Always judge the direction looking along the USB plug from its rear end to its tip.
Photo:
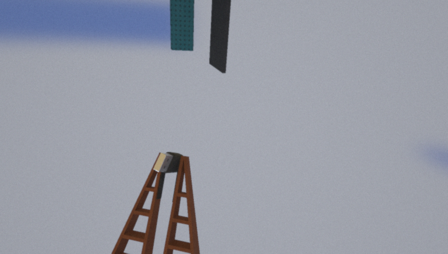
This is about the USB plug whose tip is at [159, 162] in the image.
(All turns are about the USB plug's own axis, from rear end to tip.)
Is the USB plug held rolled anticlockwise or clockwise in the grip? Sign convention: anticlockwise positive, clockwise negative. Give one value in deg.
16
